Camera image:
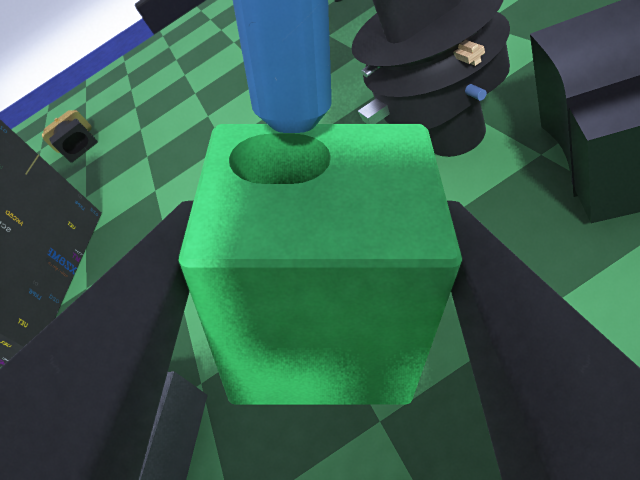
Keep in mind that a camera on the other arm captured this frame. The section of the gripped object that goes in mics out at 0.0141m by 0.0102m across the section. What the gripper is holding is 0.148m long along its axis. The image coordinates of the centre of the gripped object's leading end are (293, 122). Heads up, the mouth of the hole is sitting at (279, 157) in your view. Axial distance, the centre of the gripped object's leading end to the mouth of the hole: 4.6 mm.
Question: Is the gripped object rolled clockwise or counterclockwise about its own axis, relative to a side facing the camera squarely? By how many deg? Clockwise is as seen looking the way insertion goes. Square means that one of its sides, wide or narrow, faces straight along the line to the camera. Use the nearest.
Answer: Clockwise, 9 degrees
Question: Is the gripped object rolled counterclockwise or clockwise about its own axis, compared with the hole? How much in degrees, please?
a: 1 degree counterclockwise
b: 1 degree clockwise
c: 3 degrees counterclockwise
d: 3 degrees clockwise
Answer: d
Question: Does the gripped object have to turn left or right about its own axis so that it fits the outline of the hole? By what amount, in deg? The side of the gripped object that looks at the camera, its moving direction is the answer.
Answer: Right, 3 degrees
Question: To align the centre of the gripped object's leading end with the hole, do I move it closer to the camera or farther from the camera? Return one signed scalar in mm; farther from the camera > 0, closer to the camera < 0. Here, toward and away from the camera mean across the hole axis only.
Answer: -4
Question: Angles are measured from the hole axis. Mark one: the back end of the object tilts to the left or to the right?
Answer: left
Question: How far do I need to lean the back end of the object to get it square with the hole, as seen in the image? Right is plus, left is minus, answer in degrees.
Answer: 3°
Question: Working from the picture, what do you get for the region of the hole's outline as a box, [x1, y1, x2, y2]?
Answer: [229, 133, 330, 184]
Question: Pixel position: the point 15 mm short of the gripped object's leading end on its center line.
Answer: (285, 42)
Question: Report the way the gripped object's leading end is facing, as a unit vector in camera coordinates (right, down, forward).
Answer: [0.05, 0.67, 0.74]
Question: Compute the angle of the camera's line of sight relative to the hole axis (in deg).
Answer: 52 degrees
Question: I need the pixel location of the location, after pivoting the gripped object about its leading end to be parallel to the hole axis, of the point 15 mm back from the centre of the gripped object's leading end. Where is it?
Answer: (289, 42)
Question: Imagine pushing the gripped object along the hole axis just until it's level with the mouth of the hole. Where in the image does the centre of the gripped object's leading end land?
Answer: (294, 143)
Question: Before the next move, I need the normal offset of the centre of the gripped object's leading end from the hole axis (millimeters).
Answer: 5 mm
